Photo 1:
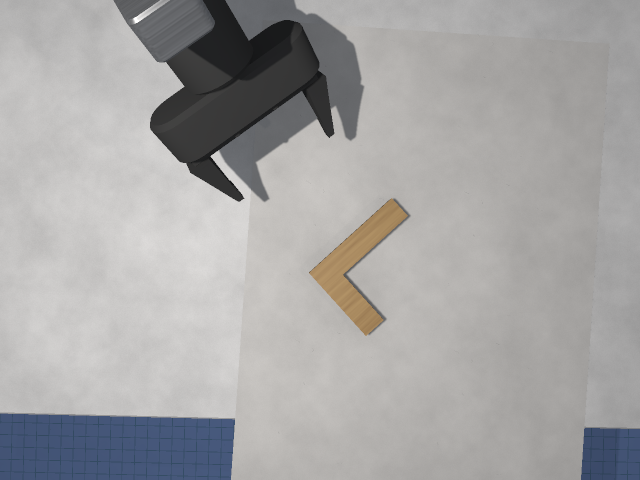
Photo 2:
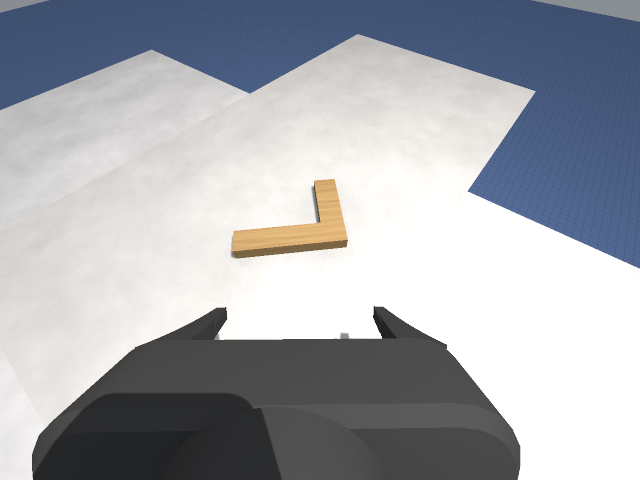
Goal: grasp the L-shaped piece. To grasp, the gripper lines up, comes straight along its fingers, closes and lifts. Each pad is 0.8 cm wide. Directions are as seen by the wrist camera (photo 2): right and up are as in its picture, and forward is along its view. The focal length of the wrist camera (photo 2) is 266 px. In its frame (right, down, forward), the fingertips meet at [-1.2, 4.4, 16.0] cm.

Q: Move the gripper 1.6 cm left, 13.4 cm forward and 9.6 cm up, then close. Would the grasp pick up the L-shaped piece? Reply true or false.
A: false

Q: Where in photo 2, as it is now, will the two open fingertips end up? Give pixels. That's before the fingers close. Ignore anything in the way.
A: [254, 192] and [334, 192]

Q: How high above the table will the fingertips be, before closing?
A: 0.8 cm
